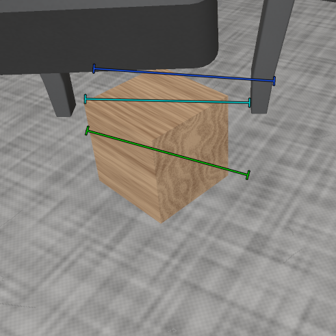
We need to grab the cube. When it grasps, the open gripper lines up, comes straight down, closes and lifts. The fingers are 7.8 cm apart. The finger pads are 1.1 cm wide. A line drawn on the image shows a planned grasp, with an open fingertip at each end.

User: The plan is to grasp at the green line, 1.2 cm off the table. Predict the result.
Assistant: It's held firmly, and lifts cleanly.
